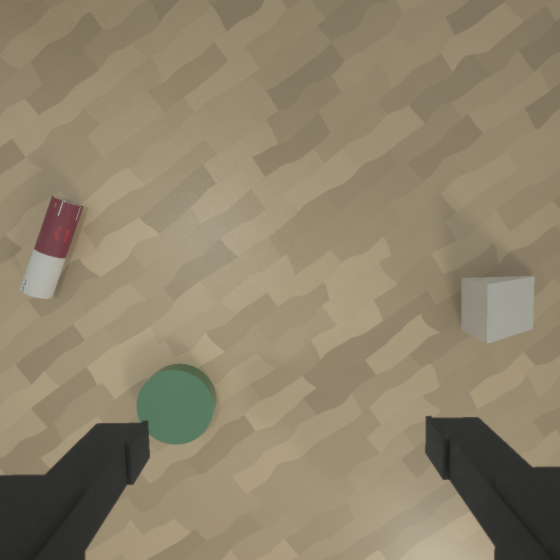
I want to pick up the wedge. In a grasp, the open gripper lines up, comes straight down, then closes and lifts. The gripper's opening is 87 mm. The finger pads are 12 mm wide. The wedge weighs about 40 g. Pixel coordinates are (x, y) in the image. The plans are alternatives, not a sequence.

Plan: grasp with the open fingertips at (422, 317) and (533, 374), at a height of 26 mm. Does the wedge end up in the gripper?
No.

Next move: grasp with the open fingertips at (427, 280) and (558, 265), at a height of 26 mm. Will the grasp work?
No.
